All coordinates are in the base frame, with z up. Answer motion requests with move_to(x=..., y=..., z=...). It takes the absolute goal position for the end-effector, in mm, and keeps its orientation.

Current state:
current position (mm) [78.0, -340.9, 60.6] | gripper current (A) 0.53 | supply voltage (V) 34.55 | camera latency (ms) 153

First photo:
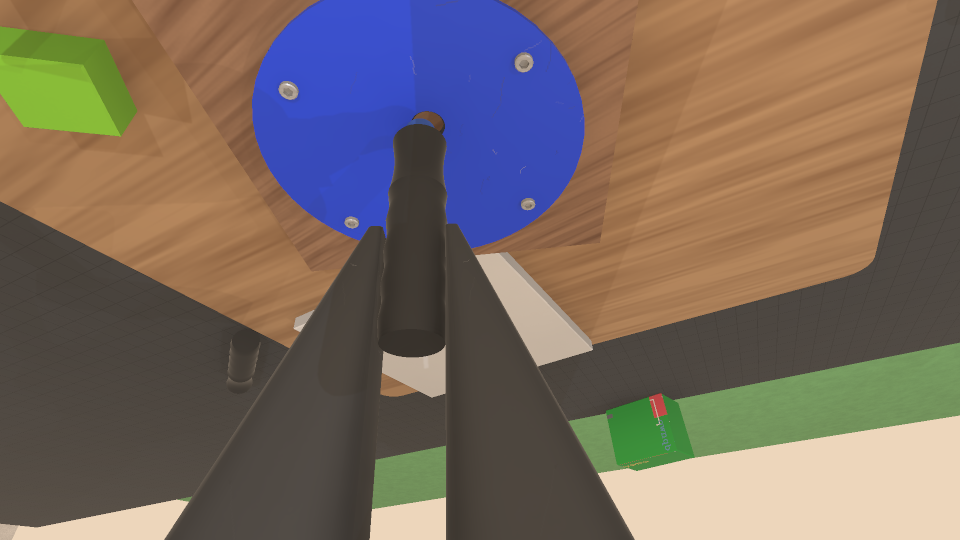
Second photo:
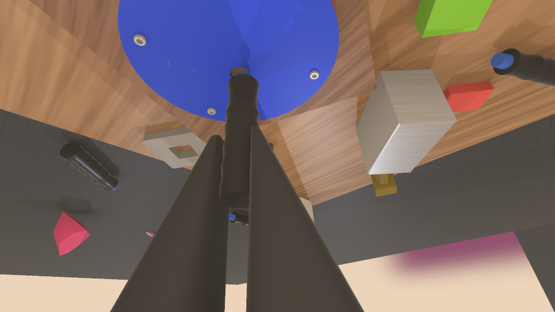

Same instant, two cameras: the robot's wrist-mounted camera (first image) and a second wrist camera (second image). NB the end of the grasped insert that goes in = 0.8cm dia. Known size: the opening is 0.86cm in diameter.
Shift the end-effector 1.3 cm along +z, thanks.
move_to(x=78.0, y=-340.9, z=73.6)
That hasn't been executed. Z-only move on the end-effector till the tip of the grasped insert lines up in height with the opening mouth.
move_to(x=78.0, y=-340.9, z=58.6)
